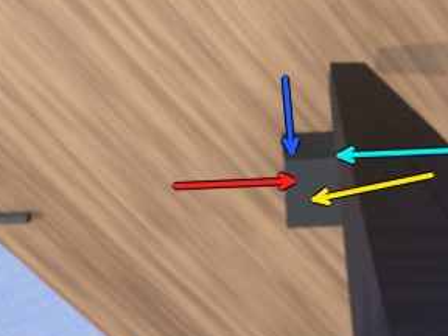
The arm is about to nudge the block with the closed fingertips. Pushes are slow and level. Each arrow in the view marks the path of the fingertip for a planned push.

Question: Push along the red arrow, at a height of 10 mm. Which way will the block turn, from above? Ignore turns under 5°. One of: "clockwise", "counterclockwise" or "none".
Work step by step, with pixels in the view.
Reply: The push goes from (175, 186) to (293, 180).
In the view, it goes mostly right.
The center of mass is at (317, 177).
The push's line passes through the center of mass.
Pushing right, through the center of mass, slides it with almost no turn.
Answer: none
